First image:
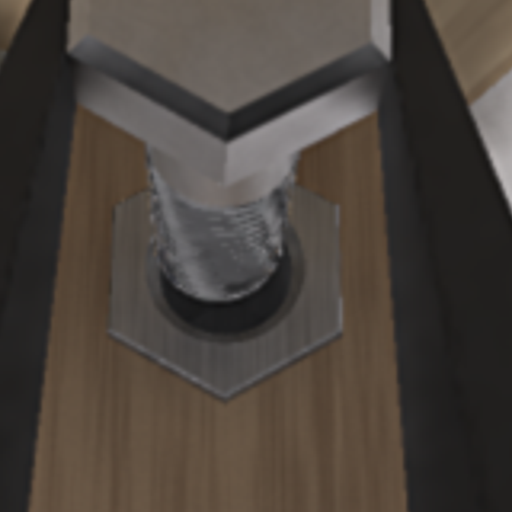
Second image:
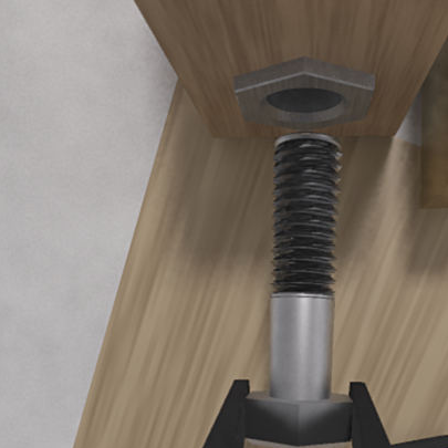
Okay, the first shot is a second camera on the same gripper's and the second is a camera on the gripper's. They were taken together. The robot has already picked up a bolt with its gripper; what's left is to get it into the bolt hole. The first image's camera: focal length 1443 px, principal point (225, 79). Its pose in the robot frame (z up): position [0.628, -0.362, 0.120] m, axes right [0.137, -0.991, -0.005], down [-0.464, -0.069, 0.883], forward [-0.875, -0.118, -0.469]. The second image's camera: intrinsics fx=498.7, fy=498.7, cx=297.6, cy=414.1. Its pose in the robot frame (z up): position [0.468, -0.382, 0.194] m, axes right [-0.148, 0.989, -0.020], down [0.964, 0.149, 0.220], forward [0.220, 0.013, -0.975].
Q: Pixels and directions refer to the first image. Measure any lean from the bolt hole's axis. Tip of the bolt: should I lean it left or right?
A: Right.
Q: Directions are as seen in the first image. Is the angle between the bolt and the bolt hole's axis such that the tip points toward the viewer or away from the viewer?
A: Away
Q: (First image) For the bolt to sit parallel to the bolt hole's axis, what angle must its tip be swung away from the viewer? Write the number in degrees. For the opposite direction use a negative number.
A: -3.6
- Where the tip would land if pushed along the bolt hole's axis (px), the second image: (307, 107)
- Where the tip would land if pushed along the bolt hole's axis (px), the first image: (219, 262)
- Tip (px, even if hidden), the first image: (217, 240)
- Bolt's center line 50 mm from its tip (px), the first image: (224, 110)
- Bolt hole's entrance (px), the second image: (304, 106)
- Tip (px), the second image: (308, 144)
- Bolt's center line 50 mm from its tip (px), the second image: (301, 323)
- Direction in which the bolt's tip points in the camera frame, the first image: [-0.02, 0.41, 0.91]
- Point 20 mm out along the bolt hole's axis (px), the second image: (304, 184)
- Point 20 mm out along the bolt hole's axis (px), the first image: (222, 217)
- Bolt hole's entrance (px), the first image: (225, 265)
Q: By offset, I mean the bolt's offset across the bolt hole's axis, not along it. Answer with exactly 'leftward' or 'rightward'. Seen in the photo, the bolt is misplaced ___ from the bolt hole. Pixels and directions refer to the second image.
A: rightward
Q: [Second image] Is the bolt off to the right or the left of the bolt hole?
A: It's off to the right.
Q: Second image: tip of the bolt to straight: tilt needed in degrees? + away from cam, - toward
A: -3.5°
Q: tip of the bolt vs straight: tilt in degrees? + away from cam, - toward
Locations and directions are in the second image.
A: +3.5°
